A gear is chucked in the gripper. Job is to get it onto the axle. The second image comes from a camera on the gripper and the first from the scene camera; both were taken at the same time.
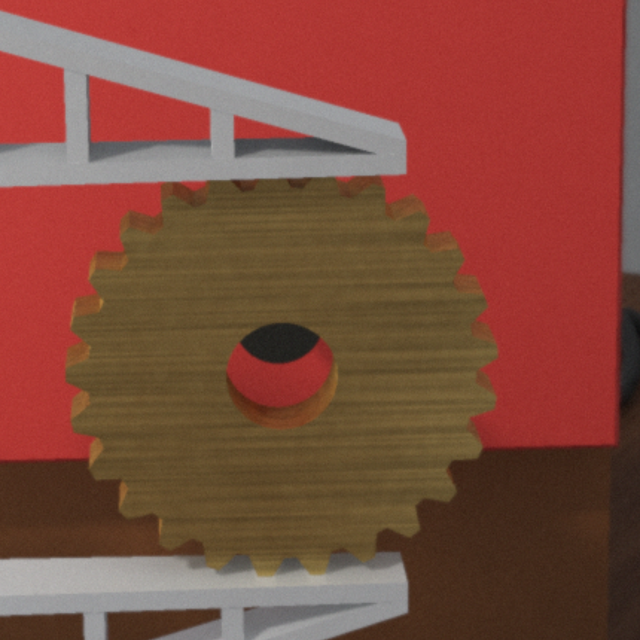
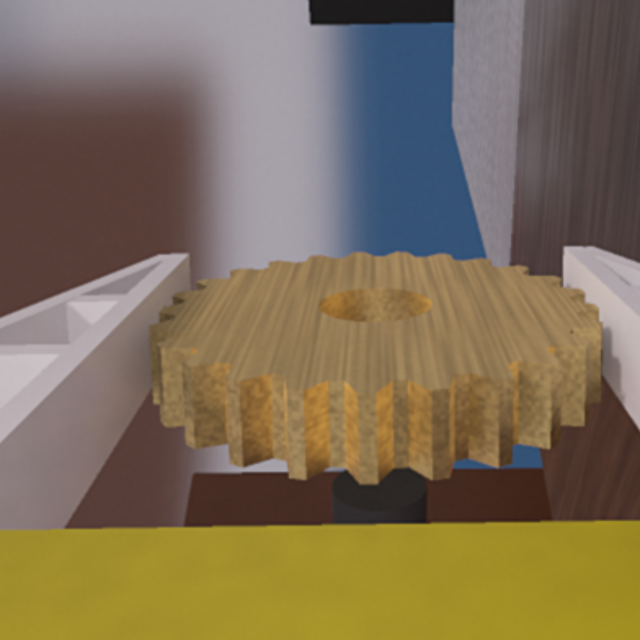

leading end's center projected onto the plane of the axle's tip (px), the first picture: [273, 320]
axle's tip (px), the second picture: [379, 485]
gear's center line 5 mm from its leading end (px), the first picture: [280, 365]
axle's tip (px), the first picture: [278, 320]
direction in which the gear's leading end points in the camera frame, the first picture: [0.00, -0.24, 0.97]
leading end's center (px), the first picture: [278, 355]
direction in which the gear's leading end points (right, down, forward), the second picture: [0.02, 0.99, 0.14]
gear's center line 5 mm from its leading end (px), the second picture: [375, 337]
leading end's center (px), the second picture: [376, 372]
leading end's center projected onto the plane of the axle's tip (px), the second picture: [378, 488]
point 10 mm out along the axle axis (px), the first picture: [282, 340]

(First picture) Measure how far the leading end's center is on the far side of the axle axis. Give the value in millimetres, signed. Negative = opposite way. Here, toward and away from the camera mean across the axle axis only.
-0.2
